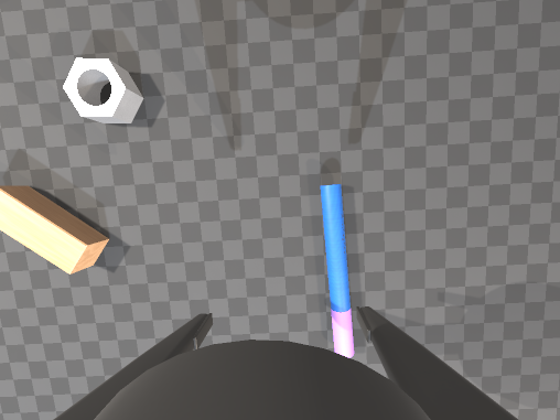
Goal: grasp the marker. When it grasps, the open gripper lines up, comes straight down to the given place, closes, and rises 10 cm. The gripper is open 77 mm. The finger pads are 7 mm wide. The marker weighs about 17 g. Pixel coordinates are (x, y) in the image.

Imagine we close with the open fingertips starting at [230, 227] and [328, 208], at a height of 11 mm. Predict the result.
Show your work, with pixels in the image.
Way in: a finger hits the marker at [334, 210].
Answer: A finger hits the marker on the way in.
